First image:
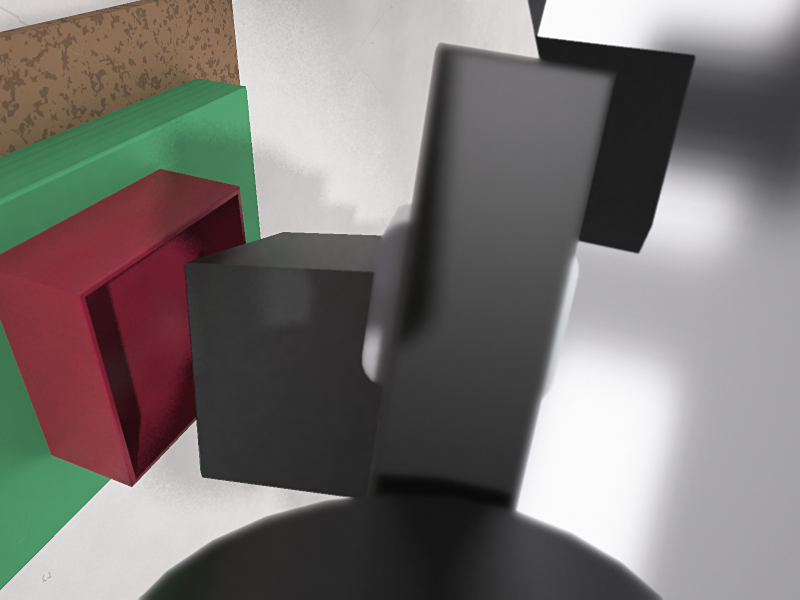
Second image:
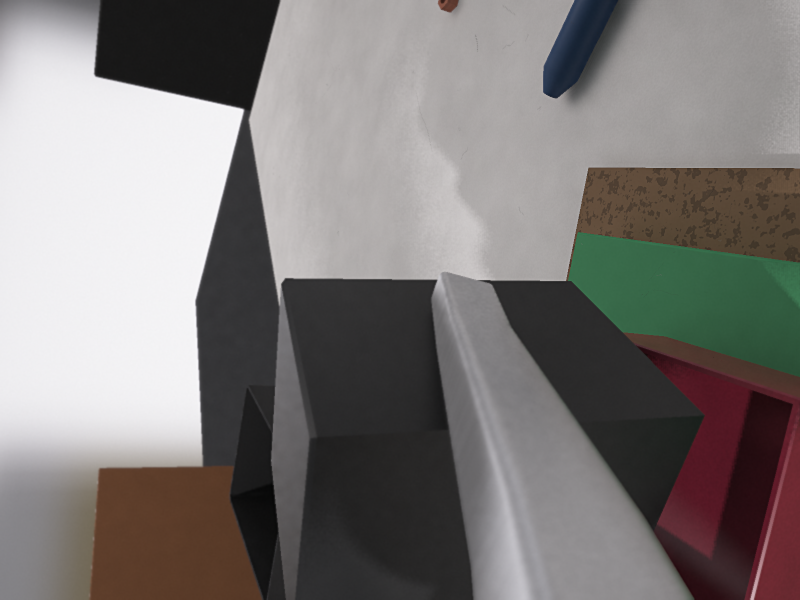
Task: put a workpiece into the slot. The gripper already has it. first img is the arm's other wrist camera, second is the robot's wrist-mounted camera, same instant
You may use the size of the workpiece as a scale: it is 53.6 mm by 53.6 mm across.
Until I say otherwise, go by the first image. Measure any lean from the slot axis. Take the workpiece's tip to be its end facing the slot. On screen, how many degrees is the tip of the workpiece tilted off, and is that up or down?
11°, down

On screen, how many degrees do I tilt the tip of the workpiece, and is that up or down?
11°, up

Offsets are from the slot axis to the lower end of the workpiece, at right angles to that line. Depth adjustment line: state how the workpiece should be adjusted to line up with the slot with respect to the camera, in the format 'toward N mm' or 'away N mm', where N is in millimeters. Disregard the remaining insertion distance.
toward 12.5 mm

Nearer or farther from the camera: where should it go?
nearer

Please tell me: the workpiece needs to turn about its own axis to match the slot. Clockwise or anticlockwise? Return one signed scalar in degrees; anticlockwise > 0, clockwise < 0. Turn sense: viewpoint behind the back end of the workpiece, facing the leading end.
19

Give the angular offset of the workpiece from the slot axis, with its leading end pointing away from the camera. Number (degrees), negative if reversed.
-1

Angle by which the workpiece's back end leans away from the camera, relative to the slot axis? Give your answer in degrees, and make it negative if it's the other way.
1
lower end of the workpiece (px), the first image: [243, 341]
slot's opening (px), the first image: [188, 331]
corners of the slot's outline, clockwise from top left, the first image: [84, 297], [238, 193], [255, 353], [136, 479]
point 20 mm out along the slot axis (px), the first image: [254, 351]
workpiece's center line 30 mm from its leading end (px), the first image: [347, 349]
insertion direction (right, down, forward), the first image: [-0.93, -0.24, 0.29]
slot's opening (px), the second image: [651, 479]
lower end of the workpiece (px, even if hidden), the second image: [597, 432]
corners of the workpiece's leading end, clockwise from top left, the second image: [575, 286], [704, 415], [623, 599], [529, 443]
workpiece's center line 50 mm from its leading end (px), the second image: [395, 445]
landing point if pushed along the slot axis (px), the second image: [627, 433]
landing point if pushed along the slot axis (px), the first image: [215, 333]
